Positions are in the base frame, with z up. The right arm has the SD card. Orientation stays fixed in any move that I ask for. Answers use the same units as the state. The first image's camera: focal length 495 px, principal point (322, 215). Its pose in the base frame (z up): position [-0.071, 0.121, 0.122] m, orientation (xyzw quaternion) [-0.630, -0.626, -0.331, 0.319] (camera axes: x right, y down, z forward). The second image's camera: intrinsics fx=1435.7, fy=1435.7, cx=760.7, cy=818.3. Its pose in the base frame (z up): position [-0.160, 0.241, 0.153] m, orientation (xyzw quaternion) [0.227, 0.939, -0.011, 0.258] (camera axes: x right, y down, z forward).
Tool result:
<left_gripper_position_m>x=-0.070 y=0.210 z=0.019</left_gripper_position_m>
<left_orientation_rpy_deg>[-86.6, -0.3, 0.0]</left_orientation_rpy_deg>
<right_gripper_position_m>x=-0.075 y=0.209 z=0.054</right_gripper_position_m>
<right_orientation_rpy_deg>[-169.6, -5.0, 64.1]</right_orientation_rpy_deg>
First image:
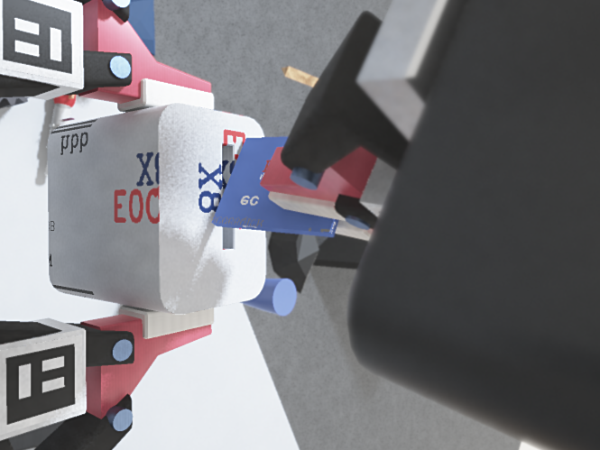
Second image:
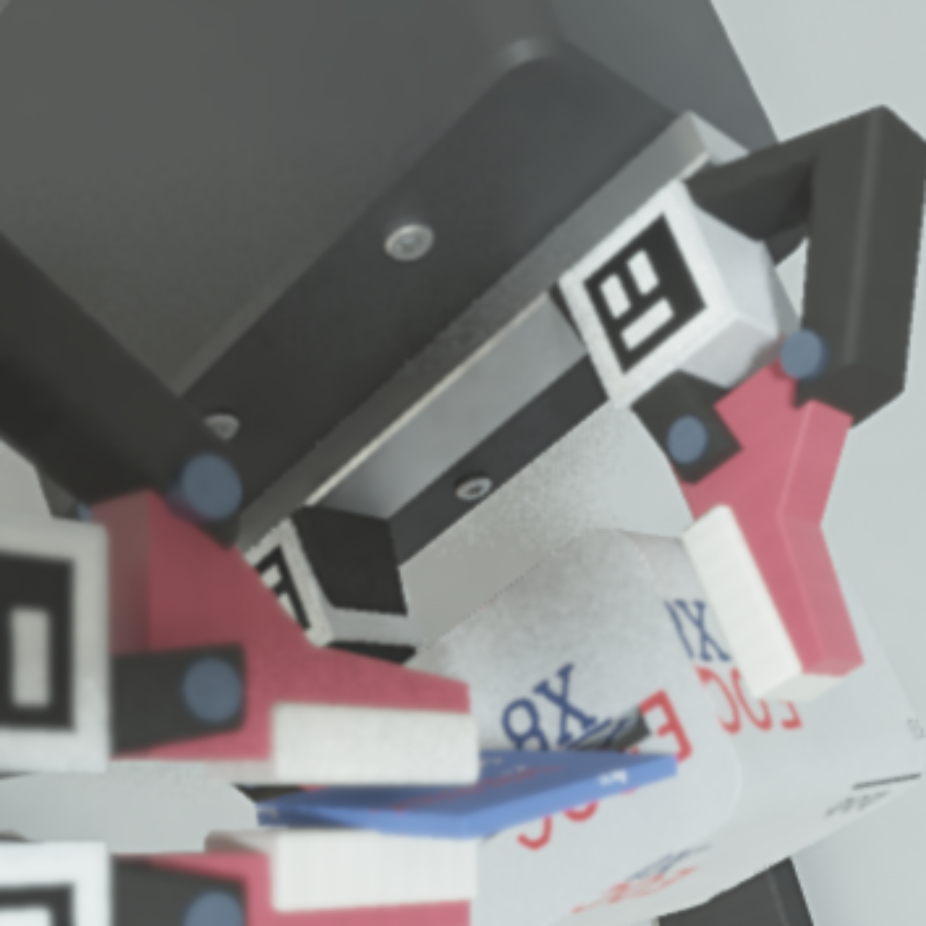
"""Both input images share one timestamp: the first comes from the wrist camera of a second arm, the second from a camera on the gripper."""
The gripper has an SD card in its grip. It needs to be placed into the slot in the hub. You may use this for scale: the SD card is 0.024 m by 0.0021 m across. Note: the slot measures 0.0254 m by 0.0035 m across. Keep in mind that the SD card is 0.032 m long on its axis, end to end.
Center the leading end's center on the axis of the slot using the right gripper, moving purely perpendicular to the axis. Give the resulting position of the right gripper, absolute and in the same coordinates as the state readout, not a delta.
x=-0.071 y=0.209 z=0.054
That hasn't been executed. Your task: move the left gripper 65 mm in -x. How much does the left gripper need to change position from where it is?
x=-0.065 y=0.000 z=0.000
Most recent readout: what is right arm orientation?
[-169.6, -5.0, 64.1]
